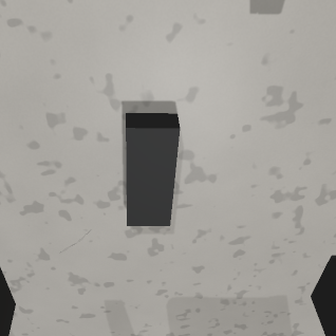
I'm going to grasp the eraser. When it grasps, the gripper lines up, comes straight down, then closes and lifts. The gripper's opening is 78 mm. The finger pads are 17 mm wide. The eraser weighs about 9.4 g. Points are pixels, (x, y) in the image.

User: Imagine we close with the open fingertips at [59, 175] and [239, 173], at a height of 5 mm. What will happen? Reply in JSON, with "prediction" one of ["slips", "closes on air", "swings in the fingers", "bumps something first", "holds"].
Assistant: {"prediction": "holds"}
